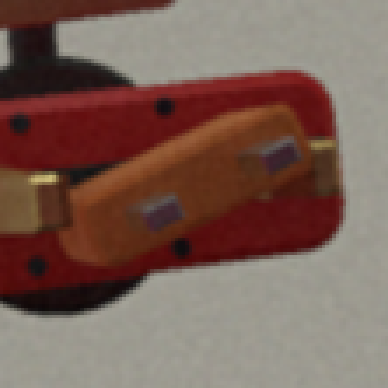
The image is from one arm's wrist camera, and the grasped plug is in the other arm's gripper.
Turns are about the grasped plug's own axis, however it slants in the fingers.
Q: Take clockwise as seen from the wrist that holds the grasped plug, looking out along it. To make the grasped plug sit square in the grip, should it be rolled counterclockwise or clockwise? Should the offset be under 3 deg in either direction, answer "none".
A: counterclockwise

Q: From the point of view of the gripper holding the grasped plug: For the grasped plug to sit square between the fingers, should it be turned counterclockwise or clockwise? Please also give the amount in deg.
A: counterclockwise, 19 deg
